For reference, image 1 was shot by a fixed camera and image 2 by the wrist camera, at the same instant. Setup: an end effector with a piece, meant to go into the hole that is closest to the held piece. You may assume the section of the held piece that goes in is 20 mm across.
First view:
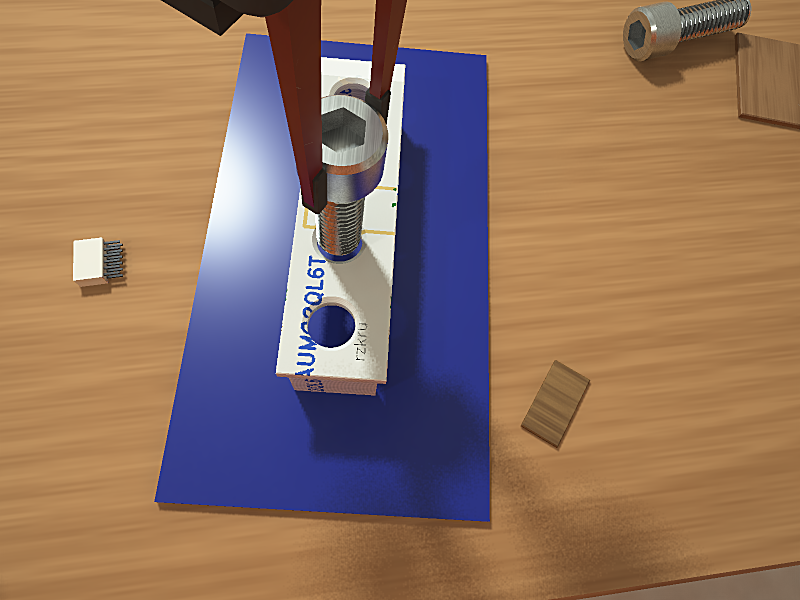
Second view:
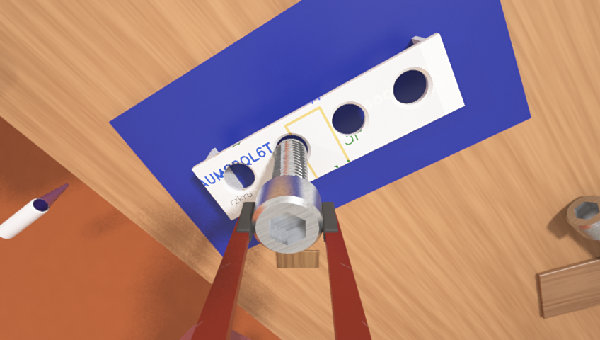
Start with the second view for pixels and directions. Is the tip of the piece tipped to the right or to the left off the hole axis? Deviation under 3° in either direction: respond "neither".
neither
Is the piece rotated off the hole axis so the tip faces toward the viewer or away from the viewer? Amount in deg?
2° toward
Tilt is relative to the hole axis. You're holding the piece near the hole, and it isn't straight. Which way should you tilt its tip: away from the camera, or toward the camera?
away
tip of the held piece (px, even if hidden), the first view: (338, 236)
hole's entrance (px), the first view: (339, 239)
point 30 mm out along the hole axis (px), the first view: (337, 204)
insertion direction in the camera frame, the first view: [-0.06, 0.36, 0.93]
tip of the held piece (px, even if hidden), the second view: (291, 152)
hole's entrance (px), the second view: (291, 151)
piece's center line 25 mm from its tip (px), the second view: (290, 171)
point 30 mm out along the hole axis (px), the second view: (290, 172)
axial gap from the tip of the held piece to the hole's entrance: 2.6 mm
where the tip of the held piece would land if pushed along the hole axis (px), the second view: (291, 151)
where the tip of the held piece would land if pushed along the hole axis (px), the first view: (339, 239)
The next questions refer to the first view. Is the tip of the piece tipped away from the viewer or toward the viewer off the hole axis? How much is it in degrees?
1° away
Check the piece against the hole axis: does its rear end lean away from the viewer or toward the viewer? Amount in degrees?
1° toward
